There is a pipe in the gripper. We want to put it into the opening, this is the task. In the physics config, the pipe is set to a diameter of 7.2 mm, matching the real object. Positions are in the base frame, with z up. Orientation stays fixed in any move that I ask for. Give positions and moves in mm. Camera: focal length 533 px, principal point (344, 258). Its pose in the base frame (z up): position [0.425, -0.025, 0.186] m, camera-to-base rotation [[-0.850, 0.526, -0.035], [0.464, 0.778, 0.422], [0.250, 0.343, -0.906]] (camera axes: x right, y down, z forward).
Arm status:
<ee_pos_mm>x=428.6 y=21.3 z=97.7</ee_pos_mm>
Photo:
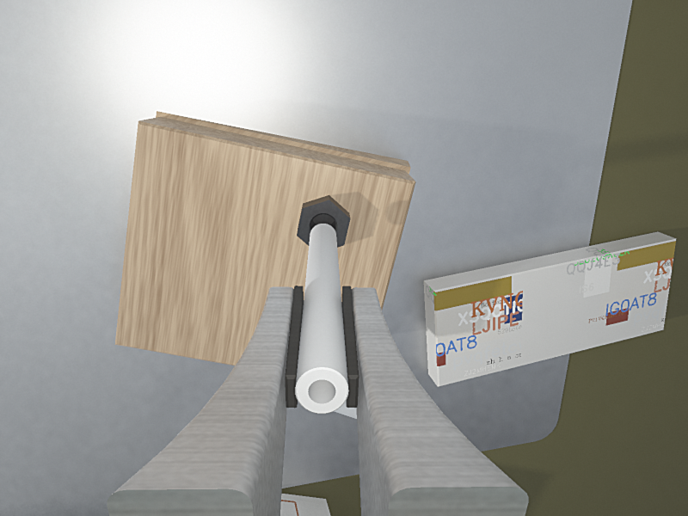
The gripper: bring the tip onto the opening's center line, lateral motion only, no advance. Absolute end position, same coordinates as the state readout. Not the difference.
x=428.6 y=21.4 z=97.7
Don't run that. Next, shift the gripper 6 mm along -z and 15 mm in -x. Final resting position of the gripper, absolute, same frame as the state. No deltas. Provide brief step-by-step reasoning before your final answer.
Now at x=428.6 y=21.3 z=97.7
Move by x=-15.0 y=0.0 z=-6.0
x: 428.6 - 15.0 = 413.6
y: 21.3 + 0.0 = 21.3
z: 97.7 - 6.0 = 91.7
Answer: x=413.6 y=21.3 z=91.7
